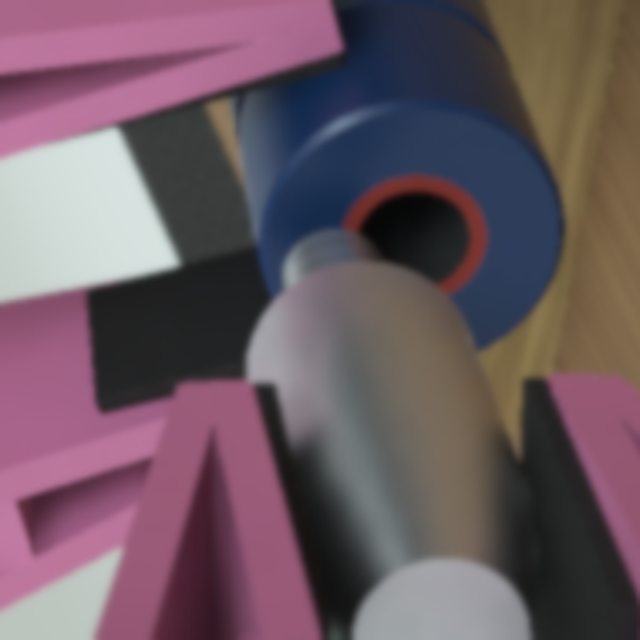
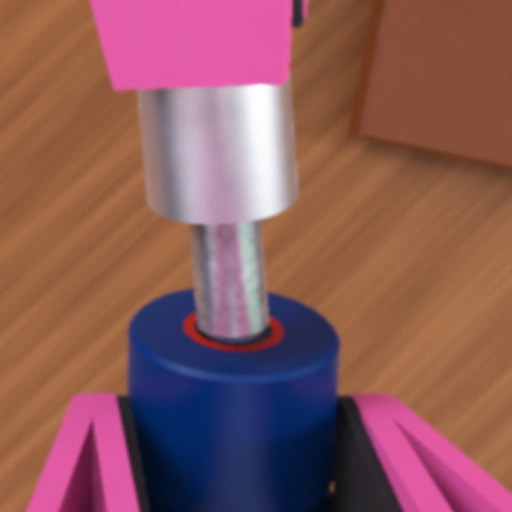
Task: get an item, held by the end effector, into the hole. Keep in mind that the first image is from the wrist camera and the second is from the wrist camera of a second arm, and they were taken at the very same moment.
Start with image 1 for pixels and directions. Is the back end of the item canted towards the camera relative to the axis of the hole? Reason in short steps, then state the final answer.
If it were straight, the item would be seen about 33° from end-on
It's seen about 27° from end-on
Its back end leans 33 - 27 = 6° towards the camera, so its tip points away from the camera
Final answer: yes

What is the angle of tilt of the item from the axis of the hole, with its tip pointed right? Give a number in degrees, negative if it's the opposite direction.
-2
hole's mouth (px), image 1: [413, 240]
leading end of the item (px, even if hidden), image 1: [331, 270]
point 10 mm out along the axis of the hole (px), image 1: [443, 344]
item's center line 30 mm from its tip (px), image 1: [422, 575]
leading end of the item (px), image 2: [233, 331]
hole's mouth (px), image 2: [233, 328]
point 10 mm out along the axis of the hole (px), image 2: [237, 211]
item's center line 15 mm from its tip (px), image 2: [218, 146]
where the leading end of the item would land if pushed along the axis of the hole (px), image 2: [233, 355]
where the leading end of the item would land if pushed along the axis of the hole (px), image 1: [327, 250]

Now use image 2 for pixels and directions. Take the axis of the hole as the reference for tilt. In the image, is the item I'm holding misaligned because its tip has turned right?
Yes

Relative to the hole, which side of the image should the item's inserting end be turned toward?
Left
